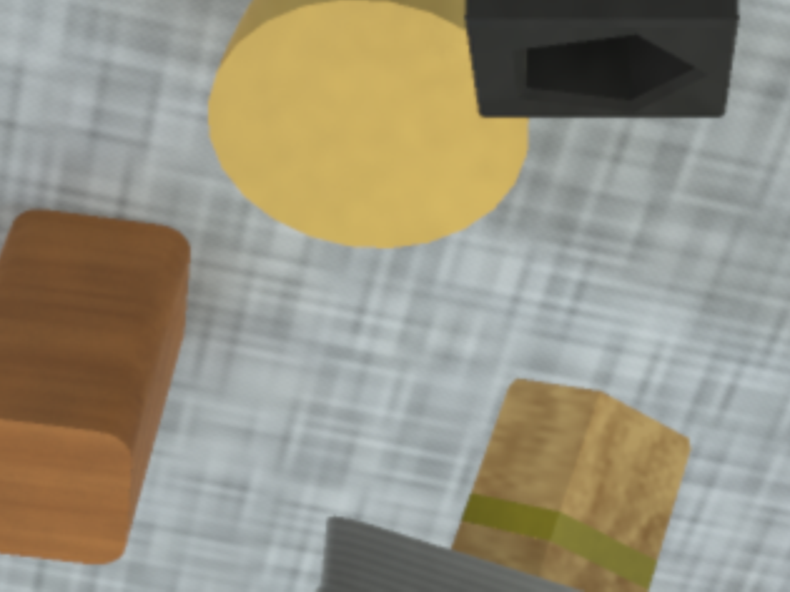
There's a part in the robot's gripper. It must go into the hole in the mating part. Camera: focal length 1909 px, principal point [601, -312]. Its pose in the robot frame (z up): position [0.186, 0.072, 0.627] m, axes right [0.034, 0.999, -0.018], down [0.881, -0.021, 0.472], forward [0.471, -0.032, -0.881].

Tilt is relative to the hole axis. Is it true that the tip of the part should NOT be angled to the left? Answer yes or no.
no

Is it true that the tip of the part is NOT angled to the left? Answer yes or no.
yes

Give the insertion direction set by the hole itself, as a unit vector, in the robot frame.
[-0.48, 0.00, -0.88]

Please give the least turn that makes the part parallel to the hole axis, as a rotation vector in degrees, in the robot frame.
[-17, 1, 9]

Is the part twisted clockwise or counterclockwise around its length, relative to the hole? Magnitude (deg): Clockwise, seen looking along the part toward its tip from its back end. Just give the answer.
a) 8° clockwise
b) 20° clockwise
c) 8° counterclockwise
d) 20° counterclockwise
d

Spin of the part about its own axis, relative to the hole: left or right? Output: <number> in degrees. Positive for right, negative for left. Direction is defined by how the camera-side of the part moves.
-20

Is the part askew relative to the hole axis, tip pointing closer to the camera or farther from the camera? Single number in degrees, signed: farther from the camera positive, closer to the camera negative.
0
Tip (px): [603, 415]
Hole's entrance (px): [601, 75]
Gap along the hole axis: 21.4 mm
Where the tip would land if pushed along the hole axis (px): [602, 75]
